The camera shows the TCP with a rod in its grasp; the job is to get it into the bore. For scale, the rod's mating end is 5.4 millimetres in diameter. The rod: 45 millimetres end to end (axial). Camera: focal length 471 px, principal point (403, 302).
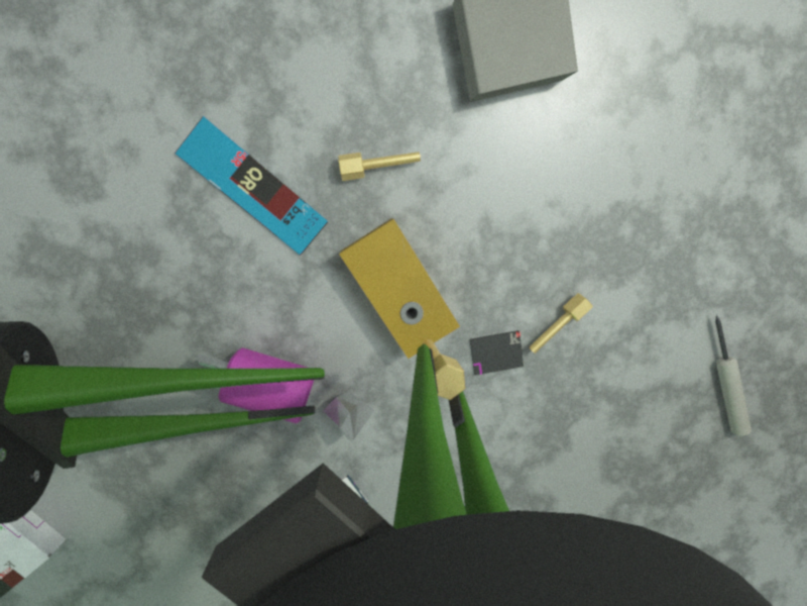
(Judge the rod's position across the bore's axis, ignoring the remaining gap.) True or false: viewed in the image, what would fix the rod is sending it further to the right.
False
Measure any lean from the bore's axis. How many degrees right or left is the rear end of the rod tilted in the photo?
2° right.
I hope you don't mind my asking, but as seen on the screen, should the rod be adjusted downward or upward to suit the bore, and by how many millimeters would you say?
Upward, 2 mm
